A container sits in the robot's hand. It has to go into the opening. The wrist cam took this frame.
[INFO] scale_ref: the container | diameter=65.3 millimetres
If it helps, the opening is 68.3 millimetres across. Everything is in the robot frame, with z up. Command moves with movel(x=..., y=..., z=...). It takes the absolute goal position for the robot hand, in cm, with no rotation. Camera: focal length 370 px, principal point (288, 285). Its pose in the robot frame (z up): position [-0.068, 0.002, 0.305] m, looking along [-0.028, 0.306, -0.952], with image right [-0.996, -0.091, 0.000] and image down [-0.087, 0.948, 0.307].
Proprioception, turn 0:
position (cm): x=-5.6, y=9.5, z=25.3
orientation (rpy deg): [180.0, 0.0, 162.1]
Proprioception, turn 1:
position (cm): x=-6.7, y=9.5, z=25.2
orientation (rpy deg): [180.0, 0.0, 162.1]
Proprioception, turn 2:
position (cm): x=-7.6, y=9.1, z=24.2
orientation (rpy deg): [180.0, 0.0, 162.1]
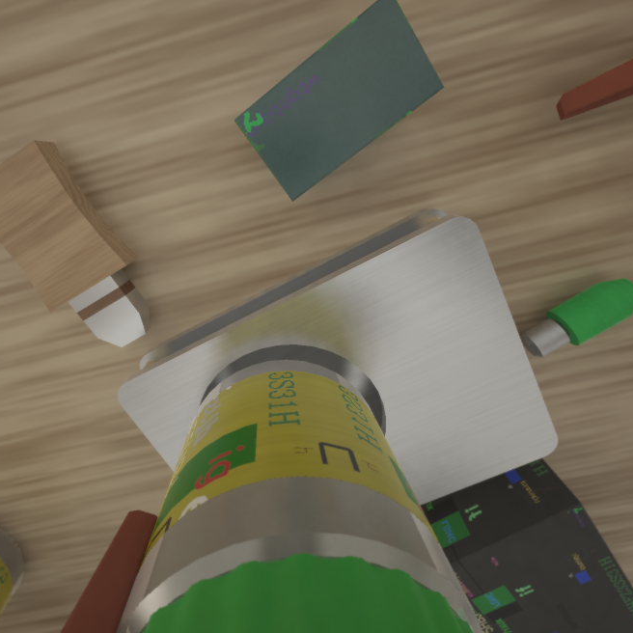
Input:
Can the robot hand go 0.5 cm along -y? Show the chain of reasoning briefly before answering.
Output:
Now at x=-7.6, y=9.1, z=24.2
Move by x=0.0, y=-0.5, z=0.0
x: -7.6 + 0.0 = -7.6
y: 9.1 - 0.5 = 8.6
z: 24.2 + 0.0 = 24.2
Answer: movel(x=-7.6, y=8.6, z=24.2)

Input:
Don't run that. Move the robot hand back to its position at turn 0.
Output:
movel(x=-5.6, y=9.5, z=25.3)

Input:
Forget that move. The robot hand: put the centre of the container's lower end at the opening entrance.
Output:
movel(x=-7.8, y=8.9, z=23.7)

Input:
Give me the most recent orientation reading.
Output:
[180.0, 0.0, 162.1]
